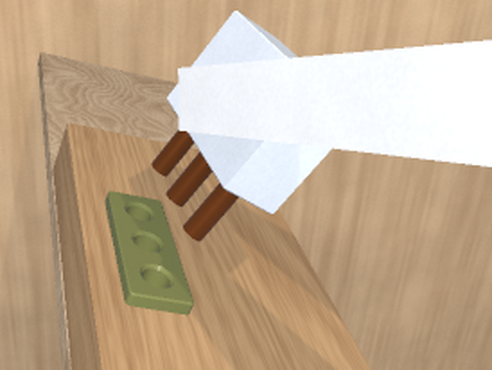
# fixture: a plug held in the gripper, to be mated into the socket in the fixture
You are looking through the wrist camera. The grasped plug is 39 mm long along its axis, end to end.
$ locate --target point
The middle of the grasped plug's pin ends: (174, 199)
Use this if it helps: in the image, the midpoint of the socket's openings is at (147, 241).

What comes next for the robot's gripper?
Tilt the plug's tail end 17° to the left and 10° toward the viewer, pivoting on its leading end. Turn it 6° clockwise, as seen from its tail end. Shift the plug 0.21 cm to the left and 0.13 cm away from the viewer. Then push it straight in.

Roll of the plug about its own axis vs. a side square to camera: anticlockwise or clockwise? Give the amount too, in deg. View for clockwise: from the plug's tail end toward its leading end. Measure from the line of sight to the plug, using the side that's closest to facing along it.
anticlockwise, 36°

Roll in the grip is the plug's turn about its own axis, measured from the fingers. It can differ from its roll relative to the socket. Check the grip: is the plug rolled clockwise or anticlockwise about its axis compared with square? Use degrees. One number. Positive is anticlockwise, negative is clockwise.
-19
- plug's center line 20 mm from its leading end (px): (233, 129)
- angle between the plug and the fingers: 58°
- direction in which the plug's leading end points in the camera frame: [-0.56, 0.76, 0.32]
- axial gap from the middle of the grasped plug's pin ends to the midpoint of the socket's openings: 1.35 cm
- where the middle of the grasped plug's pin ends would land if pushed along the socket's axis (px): (155, 248)
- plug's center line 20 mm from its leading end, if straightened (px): (206, 120)
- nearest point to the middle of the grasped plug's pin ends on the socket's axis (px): (166, 193)
